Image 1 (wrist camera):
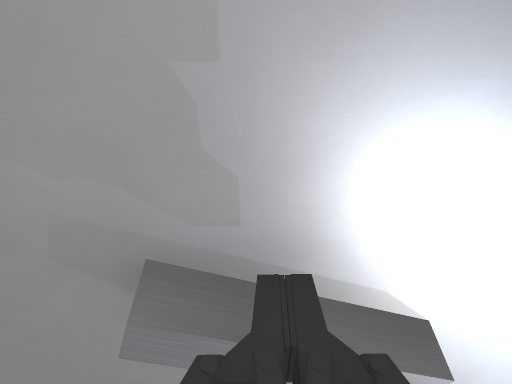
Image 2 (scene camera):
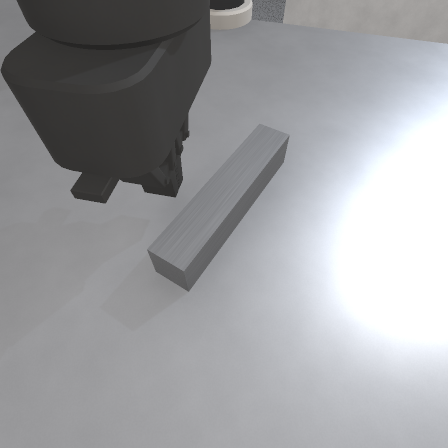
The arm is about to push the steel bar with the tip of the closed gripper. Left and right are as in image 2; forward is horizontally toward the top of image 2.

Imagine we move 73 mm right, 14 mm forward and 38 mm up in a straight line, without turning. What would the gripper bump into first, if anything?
Nothing
